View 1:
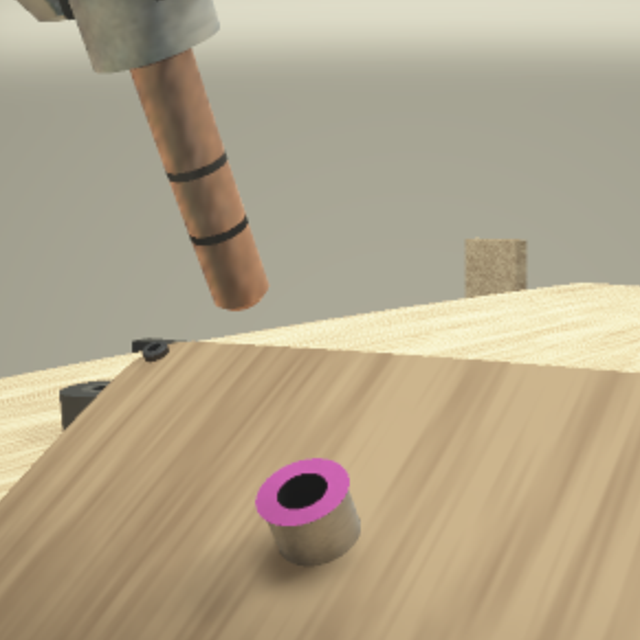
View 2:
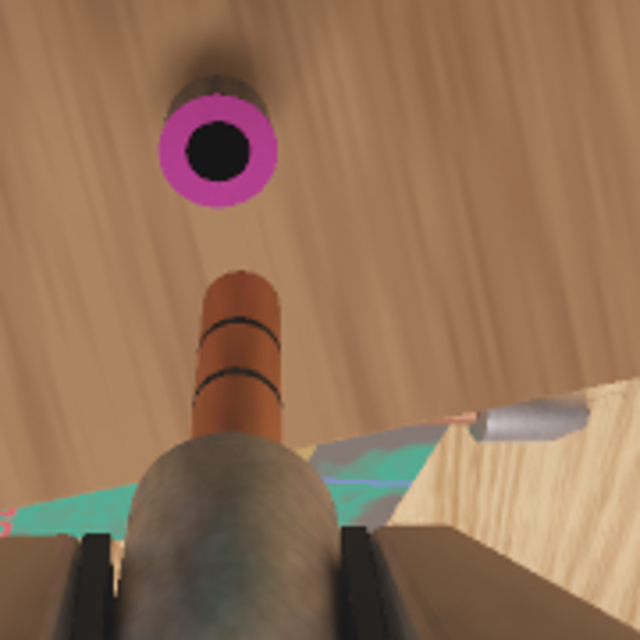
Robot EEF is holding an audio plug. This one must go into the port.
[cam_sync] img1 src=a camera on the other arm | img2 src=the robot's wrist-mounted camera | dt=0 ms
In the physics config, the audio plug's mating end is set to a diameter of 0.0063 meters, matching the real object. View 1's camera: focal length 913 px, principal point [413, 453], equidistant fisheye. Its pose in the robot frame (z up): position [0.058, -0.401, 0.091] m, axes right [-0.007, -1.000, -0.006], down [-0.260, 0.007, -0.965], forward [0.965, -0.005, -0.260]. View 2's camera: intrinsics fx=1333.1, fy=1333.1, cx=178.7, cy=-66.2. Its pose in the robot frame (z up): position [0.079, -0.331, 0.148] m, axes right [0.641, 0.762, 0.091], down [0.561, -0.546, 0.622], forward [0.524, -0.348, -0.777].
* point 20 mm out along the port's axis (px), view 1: [251, 359]
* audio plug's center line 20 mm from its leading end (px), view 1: [186, 137]
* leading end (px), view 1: [243, 299]
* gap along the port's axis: 26 mm
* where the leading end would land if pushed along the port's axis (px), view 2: [235, 179]
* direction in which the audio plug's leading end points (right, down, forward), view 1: [0.19, 0.73, 0.66]
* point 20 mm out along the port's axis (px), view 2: [219, 237]
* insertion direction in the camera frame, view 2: [0.02, -0.21, 0.98]
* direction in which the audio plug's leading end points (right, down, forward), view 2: [0.06, -0.19, 0.98]
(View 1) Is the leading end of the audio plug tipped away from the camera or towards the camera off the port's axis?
away
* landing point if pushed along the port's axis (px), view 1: [308, 472]
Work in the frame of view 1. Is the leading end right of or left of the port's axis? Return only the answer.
right
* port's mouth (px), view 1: [302, 491]
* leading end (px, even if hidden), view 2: [241, 301]
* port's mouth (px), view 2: [218, 151]
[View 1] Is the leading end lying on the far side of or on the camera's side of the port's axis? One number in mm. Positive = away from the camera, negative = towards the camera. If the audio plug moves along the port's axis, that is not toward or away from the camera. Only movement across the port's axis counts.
3
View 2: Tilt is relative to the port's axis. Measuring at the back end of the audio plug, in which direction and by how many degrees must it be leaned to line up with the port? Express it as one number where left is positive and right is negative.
-2.3°
